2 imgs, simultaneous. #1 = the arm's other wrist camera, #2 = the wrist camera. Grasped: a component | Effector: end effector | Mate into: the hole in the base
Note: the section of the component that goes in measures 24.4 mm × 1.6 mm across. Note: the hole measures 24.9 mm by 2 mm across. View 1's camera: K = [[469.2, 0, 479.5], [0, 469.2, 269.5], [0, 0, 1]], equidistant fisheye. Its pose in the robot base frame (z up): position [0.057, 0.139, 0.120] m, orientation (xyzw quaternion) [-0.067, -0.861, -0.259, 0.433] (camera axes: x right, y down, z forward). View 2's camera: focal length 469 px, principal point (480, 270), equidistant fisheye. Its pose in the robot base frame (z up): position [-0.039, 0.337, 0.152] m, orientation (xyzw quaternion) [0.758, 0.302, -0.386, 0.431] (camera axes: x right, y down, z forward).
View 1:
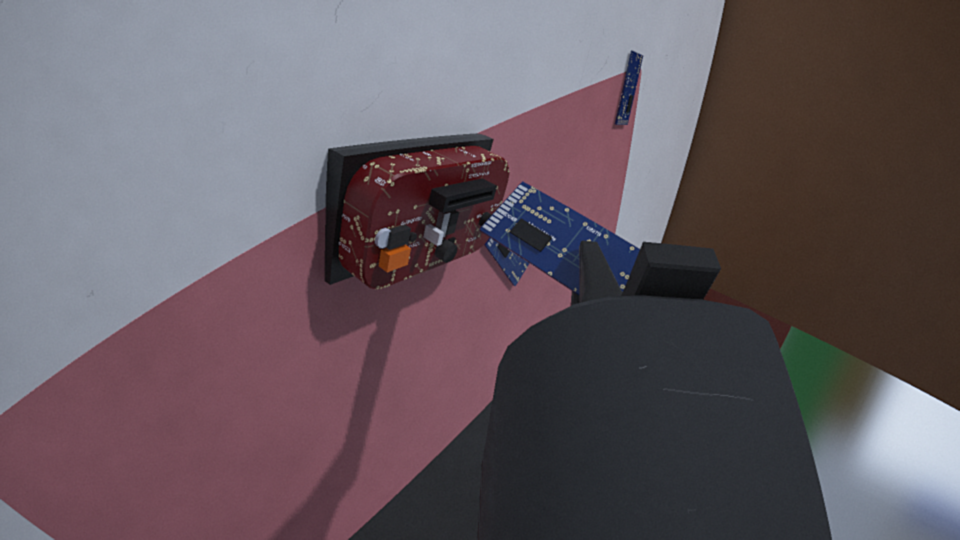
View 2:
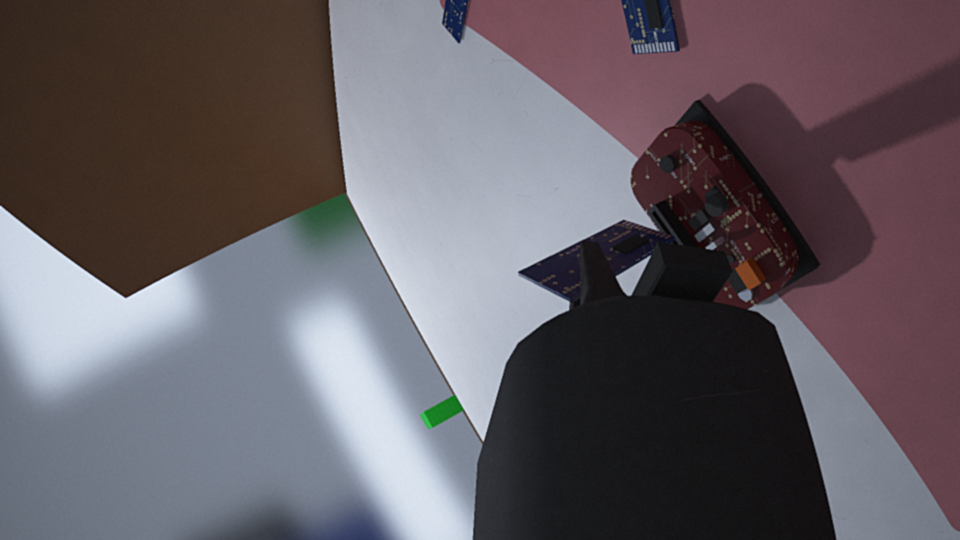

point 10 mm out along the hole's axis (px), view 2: (656, 247)
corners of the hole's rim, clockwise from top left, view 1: (449, 201), (493, 190), (491, 195), (448, 206)
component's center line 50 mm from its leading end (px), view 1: (621, 278)
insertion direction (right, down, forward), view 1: [-0.76, -0.48, 0.44]
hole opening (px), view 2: (671, 238)
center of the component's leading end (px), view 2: (648, 229)
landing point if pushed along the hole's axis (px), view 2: (661, 222)
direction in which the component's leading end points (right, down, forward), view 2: [0.80, -0.37, 0.46]
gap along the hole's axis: 8.2 mm
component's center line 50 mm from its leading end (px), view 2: (555, 280)
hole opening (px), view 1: (471, 198)
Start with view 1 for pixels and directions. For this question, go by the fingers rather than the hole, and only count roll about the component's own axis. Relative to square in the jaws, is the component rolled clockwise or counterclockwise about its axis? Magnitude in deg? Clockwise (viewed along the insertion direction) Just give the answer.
counterclockwise, 22.8°
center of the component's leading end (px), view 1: (501, 205)
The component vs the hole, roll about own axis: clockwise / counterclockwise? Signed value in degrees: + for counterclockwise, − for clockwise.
41.8
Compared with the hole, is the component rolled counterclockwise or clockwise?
counterclockwise
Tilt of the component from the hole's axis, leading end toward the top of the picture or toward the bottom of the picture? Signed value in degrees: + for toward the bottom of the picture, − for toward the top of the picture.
-2.4
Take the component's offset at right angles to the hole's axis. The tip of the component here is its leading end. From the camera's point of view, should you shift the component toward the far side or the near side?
The near side
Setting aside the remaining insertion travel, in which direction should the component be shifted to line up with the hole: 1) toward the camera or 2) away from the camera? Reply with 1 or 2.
1
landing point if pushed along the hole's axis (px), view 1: (483, 196)
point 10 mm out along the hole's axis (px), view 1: (493, 210)
